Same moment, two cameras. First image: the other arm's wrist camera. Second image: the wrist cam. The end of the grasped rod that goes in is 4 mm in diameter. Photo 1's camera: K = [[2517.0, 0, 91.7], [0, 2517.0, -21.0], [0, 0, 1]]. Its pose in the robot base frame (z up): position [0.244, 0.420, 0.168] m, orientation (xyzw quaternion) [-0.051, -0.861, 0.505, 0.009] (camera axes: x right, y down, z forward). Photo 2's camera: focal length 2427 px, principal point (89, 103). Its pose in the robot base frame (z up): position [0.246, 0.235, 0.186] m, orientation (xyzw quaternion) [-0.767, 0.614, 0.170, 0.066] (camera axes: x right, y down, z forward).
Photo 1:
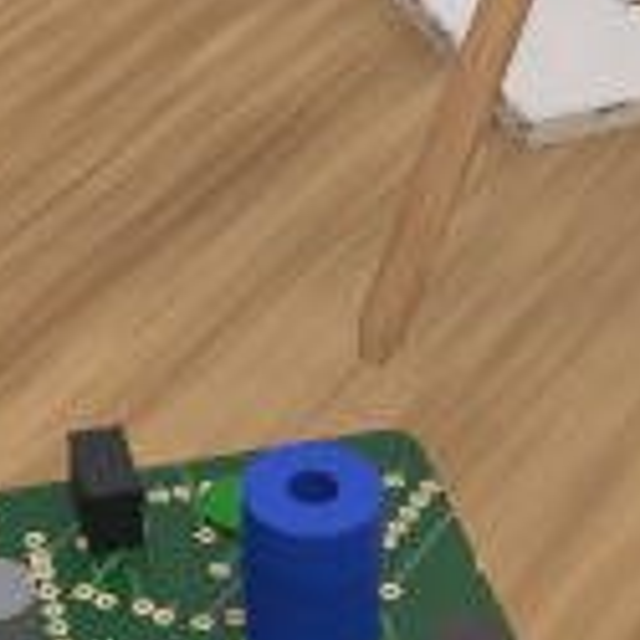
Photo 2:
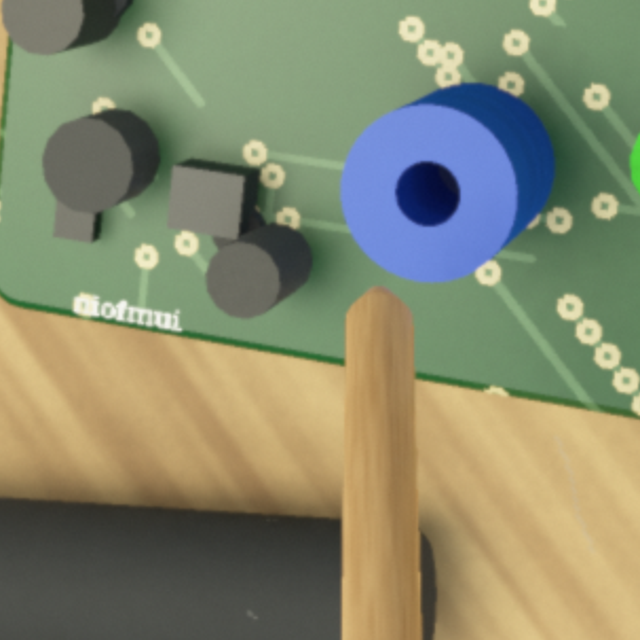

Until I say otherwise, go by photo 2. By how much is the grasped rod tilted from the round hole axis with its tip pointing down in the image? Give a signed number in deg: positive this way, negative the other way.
-26

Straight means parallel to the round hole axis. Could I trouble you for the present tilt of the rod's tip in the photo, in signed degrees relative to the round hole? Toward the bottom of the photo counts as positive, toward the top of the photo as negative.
-26°

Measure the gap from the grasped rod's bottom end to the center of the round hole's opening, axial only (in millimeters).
12

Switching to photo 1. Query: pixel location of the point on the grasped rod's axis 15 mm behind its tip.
(435, 187)

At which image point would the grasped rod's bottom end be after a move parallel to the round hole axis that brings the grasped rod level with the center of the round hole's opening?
(366, 477)

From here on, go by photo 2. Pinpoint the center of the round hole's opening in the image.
(427, 193)

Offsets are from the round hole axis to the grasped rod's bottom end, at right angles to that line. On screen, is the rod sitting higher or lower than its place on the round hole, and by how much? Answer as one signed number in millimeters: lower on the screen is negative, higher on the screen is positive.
-5 mm

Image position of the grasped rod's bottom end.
(379, 296)

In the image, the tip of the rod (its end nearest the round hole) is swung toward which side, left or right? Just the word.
left

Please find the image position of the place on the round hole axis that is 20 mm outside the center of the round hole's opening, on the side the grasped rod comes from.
(353, 243)

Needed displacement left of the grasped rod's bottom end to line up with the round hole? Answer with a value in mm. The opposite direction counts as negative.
0

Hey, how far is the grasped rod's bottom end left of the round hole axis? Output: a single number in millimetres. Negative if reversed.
0

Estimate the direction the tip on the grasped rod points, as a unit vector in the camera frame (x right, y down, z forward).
[0.10, -0.54, 0.83]

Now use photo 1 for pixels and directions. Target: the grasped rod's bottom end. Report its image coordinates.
(369, 361)

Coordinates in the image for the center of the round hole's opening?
(312, 487)

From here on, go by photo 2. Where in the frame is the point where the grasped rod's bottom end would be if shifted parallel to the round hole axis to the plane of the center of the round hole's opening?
(421, 263)
